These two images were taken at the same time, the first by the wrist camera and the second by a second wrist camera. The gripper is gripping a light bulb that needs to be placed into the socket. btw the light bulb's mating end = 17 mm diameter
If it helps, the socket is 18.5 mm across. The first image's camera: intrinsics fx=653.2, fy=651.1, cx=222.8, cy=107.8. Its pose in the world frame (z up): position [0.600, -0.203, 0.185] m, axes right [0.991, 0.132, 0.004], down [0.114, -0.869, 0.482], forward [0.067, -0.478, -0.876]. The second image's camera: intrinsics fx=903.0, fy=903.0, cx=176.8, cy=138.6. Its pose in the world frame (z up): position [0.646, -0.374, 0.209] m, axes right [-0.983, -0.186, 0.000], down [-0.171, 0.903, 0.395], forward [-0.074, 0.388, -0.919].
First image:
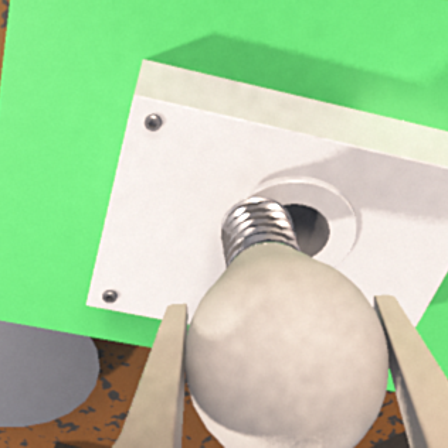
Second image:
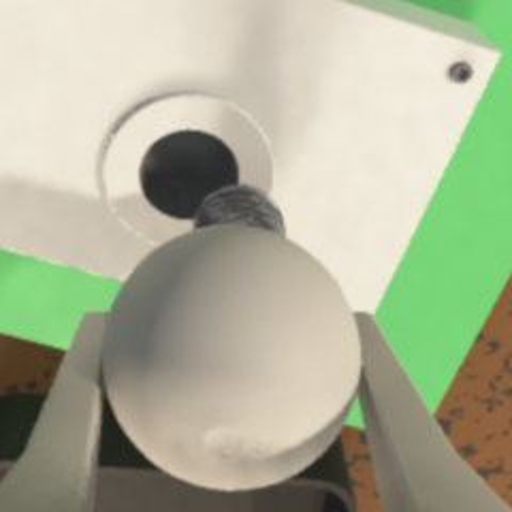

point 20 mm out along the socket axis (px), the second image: [190, 228]
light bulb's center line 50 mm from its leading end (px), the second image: [226, 406]
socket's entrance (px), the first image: [292, 233]
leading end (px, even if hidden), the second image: [239, 223]
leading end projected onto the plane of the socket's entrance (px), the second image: [237, 211]
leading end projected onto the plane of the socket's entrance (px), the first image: [254, 211]
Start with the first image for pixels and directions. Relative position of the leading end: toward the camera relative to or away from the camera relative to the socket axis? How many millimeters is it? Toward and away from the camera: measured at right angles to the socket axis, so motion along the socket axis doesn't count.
toward, 8 mm
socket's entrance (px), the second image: [188, 175]
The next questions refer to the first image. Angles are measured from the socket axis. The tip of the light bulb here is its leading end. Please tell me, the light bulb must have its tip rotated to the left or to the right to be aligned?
To the right.
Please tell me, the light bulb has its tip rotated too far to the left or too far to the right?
Too far to the left.
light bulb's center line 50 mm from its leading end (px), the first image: [297, 411]
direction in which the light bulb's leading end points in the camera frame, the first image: [-0.10, -0.47, 0.88]
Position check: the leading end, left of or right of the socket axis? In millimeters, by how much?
left, 9 mm
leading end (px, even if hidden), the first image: [255, 224]
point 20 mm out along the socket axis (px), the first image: [301, 293]
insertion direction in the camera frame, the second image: [0.00, -0.40, 0.92]
